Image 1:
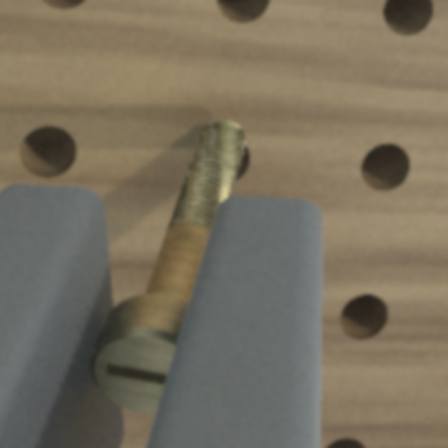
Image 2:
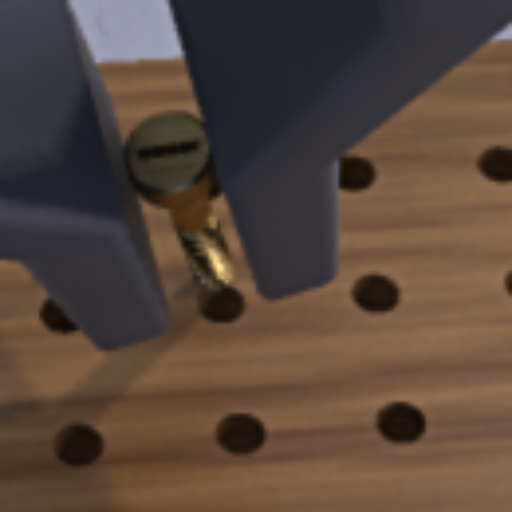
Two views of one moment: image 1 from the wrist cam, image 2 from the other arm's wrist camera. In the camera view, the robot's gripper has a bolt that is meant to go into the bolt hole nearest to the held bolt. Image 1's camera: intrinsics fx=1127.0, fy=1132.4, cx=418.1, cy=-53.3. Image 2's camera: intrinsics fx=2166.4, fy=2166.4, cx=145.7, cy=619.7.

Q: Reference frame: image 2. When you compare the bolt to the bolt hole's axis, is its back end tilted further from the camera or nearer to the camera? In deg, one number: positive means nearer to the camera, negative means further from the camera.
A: 18
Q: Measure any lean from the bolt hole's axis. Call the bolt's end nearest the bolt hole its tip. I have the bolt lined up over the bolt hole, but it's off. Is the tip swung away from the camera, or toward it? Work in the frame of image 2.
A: Away from the camera.
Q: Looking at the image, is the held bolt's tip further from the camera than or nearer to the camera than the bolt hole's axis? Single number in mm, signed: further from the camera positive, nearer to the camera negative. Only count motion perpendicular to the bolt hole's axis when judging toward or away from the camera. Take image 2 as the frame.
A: 2.5
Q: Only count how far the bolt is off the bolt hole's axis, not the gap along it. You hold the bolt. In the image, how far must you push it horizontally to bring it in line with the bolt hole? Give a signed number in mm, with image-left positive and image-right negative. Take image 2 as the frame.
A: -0.9 mm
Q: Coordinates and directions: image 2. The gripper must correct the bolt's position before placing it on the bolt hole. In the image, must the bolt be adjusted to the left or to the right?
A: To the right
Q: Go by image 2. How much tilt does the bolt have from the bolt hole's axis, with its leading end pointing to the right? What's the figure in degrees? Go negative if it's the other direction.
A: 10
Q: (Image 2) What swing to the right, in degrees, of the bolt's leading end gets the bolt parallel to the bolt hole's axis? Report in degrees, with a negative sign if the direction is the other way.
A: -10
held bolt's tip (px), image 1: [223, 137]
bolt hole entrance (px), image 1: [223, 160]
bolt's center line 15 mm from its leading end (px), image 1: [186, 250]
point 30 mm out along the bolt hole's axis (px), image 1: [261, 335]
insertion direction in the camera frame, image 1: [-0.24, -0.19, 0.95]
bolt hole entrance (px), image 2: [221, 303]
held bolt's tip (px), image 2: [214, 271]
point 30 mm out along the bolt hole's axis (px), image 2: [243, 81]
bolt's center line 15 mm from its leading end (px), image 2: [190, 209]
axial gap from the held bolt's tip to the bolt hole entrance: 1.5 mm
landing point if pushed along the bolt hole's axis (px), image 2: [213, 281]
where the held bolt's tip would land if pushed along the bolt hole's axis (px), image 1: [222, 131]
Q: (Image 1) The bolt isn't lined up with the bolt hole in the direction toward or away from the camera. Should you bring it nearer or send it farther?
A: Farther
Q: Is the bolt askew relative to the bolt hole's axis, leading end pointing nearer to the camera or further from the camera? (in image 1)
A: nearer
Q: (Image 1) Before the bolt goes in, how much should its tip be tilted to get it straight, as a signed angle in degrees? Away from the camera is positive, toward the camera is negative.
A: +11°
